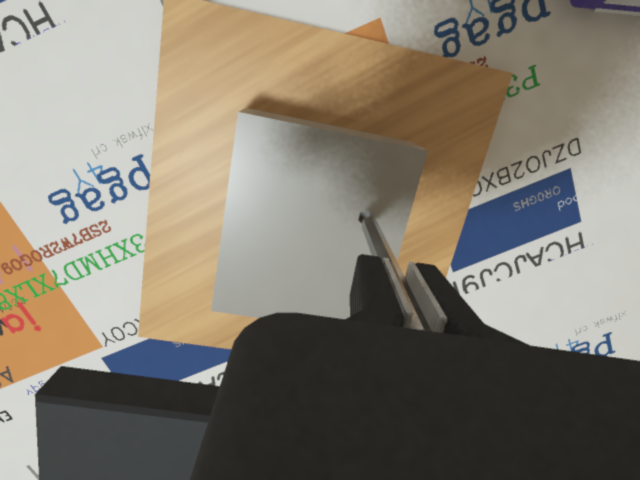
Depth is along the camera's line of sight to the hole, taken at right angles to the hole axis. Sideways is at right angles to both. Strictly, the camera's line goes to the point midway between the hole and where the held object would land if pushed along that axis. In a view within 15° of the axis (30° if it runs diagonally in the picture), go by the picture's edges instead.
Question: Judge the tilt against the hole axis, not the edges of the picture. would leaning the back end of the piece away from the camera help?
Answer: yes
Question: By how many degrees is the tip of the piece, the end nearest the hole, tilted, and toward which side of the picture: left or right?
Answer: 2° to the right
